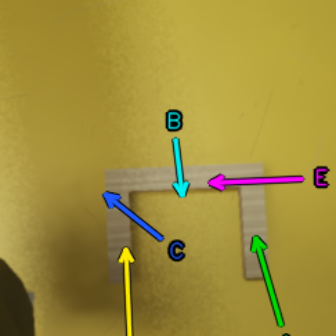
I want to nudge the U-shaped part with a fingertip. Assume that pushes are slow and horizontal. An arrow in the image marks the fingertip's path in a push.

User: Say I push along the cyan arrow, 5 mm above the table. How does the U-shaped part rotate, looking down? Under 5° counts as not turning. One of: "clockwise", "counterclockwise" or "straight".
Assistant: straight
